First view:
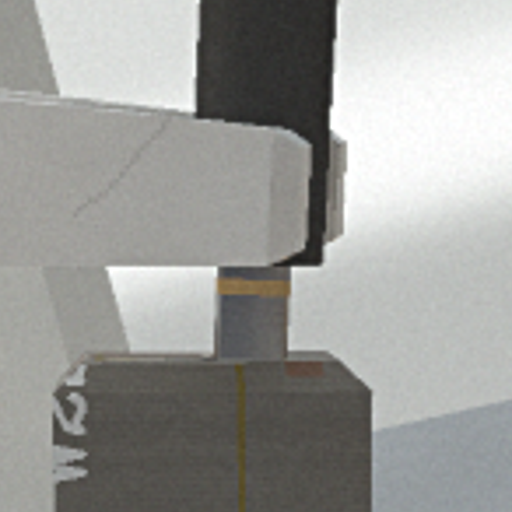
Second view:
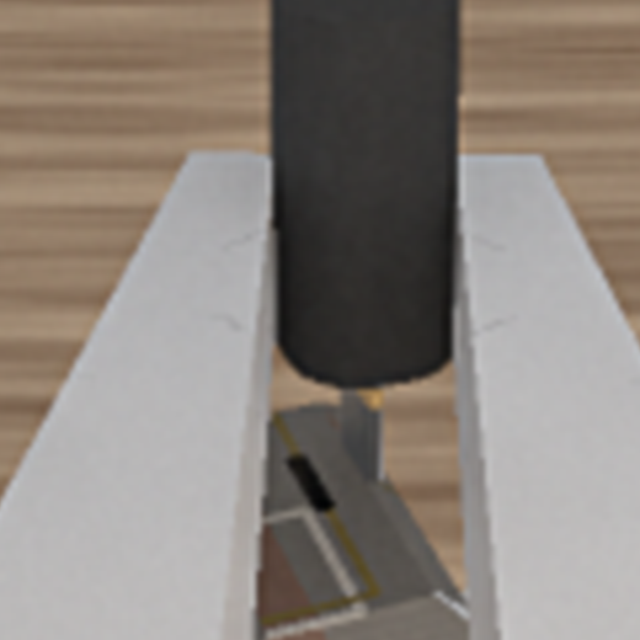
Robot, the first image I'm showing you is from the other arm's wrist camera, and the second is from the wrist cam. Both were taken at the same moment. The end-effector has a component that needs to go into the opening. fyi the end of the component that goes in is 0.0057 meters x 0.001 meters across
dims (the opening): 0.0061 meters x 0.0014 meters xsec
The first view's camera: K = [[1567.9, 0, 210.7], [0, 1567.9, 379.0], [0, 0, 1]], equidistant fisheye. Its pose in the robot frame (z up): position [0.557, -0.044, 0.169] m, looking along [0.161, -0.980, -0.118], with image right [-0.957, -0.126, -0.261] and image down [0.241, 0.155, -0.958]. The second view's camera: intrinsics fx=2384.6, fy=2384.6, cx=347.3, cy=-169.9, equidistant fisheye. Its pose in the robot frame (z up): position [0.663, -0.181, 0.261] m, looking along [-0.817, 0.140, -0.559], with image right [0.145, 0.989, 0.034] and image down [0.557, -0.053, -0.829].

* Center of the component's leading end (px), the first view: [249, 358]
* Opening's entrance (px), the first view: [238, 358]
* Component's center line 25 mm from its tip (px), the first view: [266, 34]
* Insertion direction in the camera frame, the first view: [0.01, 0.99, 0.10]
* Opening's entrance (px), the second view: [310, 482]
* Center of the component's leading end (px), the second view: [361, 460]
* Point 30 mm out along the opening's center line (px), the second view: [275, 8]
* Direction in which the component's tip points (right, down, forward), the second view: [0.00, 0.96, 0.27]
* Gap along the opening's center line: 0.3 mm
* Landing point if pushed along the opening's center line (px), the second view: [361, 464]
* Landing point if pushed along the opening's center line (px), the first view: [249, 362]
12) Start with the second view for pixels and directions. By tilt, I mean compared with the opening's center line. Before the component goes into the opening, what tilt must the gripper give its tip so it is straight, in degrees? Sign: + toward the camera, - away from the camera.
-4°
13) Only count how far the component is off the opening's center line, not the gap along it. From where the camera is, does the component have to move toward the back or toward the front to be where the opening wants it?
front
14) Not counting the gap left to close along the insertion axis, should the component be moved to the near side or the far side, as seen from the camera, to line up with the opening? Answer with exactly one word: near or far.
near
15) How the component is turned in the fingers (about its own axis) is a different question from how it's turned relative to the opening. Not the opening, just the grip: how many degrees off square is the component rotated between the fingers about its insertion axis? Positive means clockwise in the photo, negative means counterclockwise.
-19°
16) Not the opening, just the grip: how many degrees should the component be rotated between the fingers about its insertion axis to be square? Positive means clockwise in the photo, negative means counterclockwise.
19°
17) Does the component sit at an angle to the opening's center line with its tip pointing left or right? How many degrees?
Left, 4°
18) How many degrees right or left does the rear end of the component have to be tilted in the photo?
4° left.
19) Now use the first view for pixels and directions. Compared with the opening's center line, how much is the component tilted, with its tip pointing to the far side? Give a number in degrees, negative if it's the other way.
+4
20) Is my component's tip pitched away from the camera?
Yes.
